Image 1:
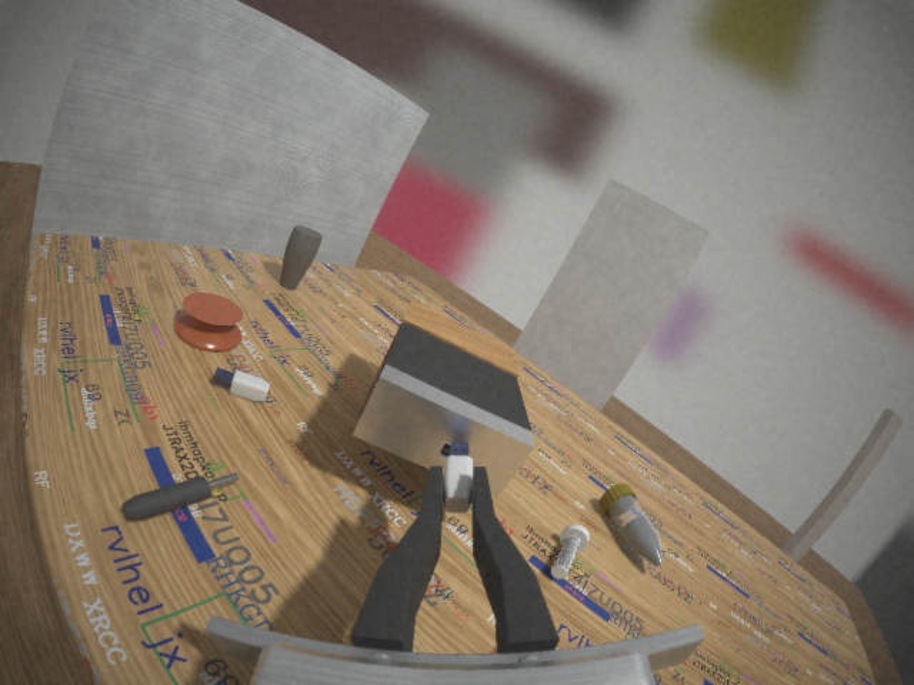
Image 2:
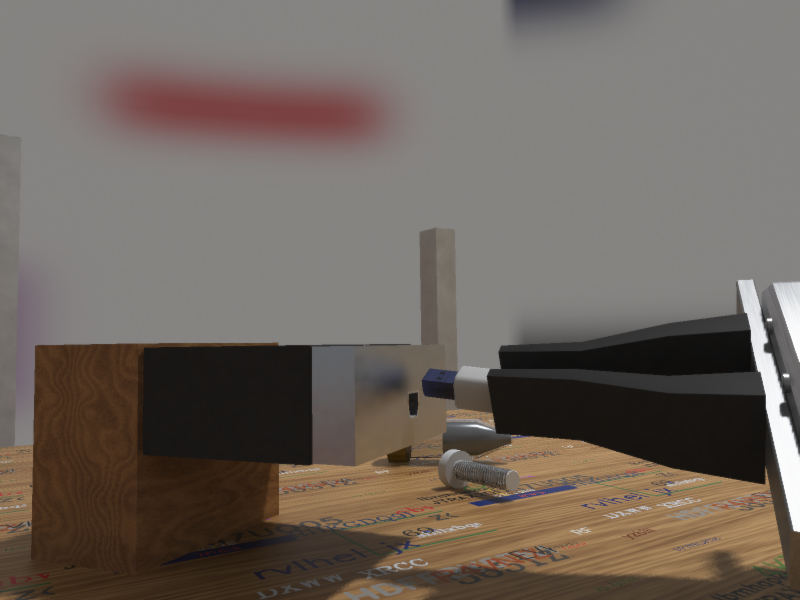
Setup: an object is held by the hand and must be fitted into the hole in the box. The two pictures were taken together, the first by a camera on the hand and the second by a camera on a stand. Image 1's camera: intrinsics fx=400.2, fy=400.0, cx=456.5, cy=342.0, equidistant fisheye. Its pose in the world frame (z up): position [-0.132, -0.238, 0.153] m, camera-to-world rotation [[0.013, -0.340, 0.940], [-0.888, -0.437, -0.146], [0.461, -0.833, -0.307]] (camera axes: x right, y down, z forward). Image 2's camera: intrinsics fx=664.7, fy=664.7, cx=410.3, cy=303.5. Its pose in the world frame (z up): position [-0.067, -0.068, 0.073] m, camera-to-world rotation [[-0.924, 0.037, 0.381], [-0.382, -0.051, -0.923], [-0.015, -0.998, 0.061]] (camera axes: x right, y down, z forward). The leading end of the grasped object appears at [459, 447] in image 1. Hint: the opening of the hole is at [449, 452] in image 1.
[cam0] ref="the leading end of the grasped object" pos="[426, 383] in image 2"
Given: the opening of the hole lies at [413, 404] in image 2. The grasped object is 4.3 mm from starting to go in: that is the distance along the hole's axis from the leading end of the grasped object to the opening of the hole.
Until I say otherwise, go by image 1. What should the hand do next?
Swing the object's back end 6° toward the viewer, pivoting on its tip. Twist it 27° clockwise, as seen from its back end. Shift the object 4.5 mm to the left and 6.1 mm away from the viewer. Then push it straight in.
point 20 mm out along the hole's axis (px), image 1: [448, 479]
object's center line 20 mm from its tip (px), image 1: [458, 478]
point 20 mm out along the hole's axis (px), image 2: [468, 405]
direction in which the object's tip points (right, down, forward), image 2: [-0.93, -0.07, 0.36]
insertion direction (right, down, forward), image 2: [-0.92, 0.04, 0.38]
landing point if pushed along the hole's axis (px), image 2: [414, 382]
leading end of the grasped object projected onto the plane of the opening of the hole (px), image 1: [459, 442]
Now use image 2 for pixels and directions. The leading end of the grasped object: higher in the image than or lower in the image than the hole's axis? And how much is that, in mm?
7.5 mm higher
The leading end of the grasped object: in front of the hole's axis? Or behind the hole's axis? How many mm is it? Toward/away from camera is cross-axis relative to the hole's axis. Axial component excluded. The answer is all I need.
0.8 mm behind
